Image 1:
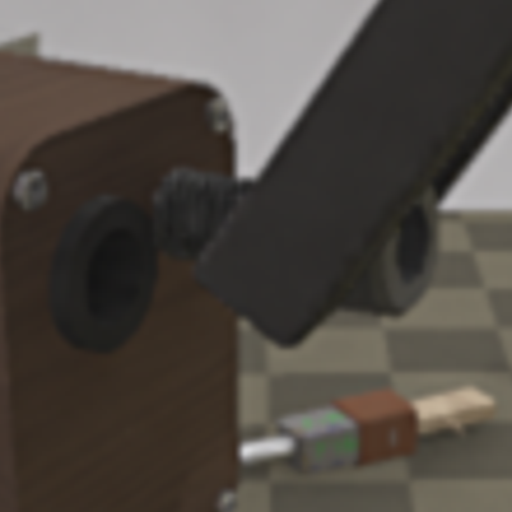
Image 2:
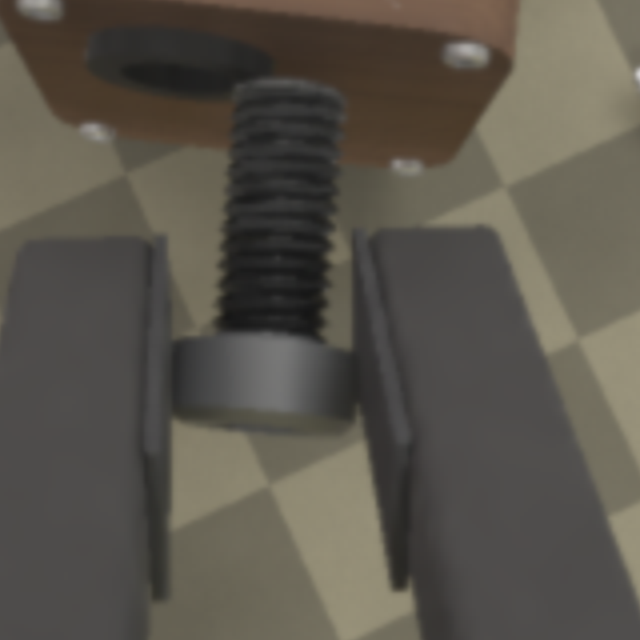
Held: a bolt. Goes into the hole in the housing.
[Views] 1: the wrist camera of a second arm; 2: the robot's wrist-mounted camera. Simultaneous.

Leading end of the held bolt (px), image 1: (175,214)
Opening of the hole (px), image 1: (114,277)
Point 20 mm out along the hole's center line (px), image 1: (251,305)
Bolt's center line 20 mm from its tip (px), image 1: (311,231)
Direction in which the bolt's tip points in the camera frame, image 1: [-0.90, -0.14, 0.40]
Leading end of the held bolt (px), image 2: (290,93)
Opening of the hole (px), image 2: (179,78)
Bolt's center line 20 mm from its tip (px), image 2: (273,288)
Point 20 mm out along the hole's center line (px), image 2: (156,267)
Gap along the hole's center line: 1.5 mm
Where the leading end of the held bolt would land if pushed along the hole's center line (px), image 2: (292,79)
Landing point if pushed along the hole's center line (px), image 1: (166,212)
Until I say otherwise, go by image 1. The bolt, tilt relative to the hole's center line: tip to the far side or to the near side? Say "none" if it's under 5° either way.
none
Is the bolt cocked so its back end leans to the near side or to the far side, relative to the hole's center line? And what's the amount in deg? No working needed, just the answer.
0°
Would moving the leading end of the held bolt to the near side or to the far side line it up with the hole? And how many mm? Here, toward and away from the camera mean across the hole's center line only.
8.8 mm to the near side
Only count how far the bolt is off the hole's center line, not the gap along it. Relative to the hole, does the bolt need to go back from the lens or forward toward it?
Forward toward the lens, 8.8 mm.
